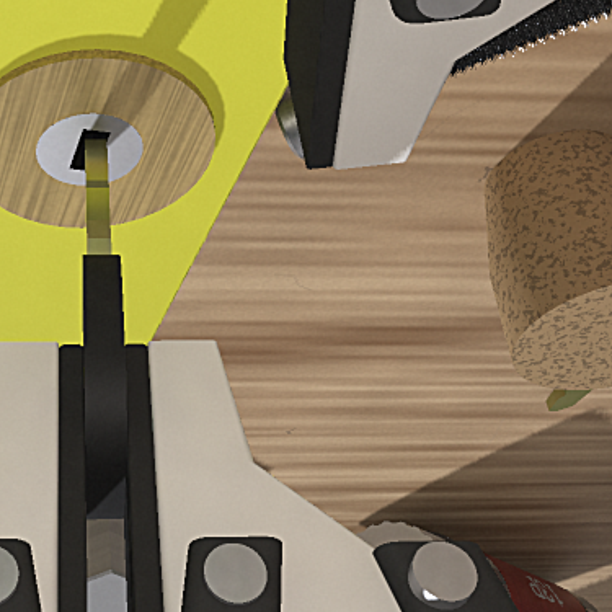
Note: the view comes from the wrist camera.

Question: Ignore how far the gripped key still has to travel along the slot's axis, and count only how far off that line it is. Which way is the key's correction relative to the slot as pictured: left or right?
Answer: Left

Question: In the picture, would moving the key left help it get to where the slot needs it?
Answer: Yes

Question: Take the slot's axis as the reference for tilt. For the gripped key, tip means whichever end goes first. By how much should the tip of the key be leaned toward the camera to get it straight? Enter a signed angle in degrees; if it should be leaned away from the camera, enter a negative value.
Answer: 3.7°

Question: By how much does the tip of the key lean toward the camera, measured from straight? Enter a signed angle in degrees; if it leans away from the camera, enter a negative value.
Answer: -3.7°

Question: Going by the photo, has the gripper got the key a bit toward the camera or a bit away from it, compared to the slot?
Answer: A bit toward the camera, 1.1 mm.

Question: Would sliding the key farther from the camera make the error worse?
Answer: No

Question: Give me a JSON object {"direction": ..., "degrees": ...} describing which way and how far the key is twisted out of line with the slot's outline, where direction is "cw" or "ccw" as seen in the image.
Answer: {"direction": "ccw", "degrees": 13.7}

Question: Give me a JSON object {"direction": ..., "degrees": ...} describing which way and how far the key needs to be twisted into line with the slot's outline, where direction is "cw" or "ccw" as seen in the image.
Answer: {"direction": "cw", "degrees": 13.7}

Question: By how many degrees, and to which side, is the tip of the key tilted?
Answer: 2.0° to the right

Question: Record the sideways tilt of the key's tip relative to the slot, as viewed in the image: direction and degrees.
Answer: Right, 2.0°

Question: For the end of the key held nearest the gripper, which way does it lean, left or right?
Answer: left
